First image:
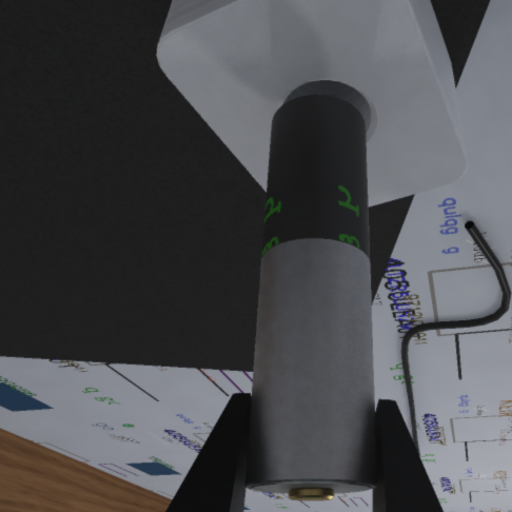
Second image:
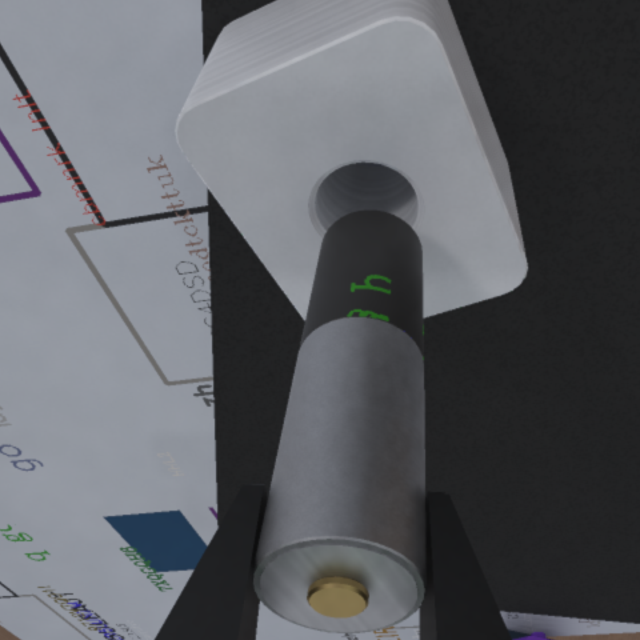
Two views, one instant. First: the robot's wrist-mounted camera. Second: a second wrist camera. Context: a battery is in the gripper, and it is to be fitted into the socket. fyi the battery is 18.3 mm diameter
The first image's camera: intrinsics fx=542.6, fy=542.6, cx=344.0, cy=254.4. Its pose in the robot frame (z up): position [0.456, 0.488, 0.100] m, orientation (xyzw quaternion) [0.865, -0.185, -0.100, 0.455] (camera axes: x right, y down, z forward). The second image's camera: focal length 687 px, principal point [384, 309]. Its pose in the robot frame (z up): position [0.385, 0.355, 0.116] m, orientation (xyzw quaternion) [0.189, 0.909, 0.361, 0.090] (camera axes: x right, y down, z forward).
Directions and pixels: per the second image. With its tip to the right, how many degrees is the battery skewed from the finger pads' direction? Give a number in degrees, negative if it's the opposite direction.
2
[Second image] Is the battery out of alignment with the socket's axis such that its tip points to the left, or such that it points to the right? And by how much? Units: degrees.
1° right
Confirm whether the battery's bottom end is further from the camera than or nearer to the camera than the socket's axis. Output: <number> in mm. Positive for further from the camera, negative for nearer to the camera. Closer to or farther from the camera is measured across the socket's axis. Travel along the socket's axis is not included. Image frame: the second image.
4.4
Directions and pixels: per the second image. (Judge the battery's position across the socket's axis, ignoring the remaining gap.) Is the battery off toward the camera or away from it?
away
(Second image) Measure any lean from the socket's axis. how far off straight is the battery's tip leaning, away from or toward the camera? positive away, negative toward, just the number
+6°
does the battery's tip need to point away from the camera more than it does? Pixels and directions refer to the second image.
no
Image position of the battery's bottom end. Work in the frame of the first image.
[318, 127]
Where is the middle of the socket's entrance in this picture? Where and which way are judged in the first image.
[326, 121]
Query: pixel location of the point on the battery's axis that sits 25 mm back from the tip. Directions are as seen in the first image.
[316, 238]
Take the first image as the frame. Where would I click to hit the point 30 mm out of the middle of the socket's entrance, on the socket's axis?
[322, 236]
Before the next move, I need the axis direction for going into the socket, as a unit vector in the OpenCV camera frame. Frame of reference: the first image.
[0.01, -0.82, 0.57]
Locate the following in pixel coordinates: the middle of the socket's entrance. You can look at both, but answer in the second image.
[366, 210]
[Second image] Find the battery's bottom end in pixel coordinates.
[371, 253]
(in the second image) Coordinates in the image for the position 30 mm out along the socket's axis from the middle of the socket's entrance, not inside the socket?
[357, 327]
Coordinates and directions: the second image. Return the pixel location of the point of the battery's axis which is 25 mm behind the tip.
[362, 343]
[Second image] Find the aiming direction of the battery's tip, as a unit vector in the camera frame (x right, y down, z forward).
[0.04, -0.61, 0.79]
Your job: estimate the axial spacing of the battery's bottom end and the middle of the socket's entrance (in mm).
6.8
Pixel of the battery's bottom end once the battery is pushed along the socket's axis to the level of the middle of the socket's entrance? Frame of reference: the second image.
[373, 230]
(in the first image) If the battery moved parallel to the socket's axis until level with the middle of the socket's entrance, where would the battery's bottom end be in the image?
[319, 104]
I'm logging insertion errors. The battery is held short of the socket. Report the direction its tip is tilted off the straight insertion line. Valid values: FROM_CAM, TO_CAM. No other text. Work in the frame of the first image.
TO_CAM
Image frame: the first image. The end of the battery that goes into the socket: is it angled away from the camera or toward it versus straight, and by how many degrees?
Toward the camera, 6°
